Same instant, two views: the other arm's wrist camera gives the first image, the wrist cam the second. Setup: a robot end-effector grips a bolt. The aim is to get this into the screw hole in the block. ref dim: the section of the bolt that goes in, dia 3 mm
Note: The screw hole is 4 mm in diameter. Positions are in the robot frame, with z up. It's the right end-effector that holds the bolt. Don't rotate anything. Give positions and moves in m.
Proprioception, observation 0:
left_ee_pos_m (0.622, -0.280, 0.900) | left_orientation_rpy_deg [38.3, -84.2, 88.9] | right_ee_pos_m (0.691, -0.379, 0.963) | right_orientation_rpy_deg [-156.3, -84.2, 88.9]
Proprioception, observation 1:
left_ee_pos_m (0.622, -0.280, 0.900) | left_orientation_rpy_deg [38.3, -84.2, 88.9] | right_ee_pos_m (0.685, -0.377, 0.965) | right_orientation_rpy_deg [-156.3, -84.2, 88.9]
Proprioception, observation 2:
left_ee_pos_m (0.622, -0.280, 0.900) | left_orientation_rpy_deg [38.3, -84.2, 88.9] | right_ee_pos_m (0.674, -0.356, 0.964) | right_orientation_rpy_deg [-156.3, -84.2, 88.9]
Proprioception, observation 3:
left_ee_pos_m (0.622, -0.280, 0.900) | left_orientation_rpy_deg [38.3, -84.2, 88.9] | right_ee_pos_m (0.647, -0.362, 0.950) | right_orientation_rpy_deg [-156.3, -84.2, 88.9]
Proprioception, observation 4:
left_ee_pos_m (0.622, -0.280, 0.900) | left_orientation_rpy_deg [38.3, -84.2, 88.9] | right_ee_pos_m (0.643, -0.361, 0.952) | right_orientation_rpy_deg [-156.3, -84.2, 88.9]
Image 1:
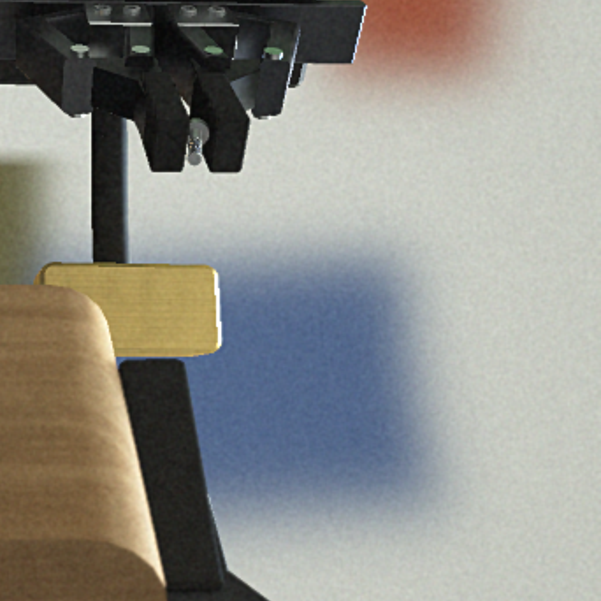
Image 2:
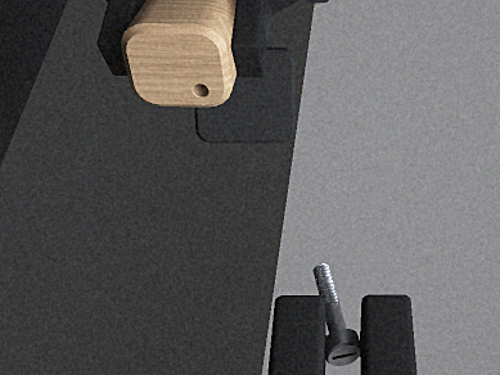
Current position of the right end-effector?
(0.643, -0.361, 0.952)

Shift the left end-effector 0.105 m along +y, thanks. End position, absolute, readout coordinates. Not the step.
(0.622, -0.175, 0.900)
